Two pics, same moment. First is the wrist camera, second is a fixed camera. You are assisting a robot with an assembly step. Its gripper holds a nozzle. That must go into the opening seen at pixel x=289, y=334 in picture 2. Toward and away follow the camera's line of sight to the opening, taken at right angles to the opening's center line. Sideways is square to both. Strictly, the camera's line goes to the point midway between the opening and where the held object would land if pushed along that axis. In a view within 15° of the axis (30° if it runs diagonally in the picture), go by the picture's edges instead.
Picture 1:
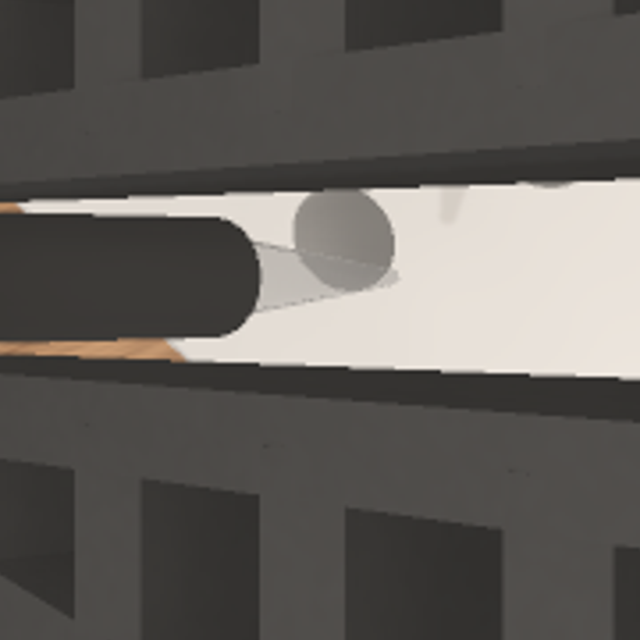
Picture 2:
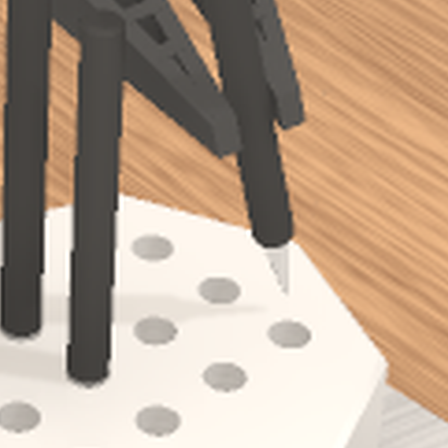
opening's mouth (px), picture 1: (342, 238)
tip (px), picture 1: (392, 277)
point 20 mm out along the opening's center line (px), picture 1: (196, 314)
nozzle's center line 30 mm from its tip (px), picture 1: (88, 277)
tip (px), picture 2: (285, 292)
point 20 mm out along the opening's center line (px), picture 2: (297, 250)
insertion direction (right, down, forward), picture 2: [-0.03, 0.84, 0.55]
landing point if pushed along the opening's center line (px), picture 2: (283, 312)
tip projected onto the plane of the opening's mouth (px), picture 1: (424, 259)
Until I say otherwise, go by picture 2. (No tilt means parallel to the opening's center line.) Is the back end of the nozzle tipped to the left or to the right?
left
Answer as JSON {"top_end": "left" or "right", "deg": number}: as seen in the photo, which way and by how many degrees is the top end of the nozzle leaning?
{"top_end": "left", "deg": 10}
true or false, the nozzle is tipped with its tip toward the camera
false
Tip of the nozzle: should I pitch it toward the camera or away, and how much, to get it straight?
Toward, 15°
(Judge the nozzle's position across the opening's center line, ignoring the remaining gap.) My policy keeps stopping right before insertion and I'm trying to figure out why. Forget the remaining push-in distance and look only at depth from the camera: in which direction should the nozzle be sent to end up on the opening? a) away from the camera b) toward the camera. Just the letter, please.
b
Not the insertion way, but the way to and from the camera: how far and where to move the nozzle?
6.3 mm closer to the camera
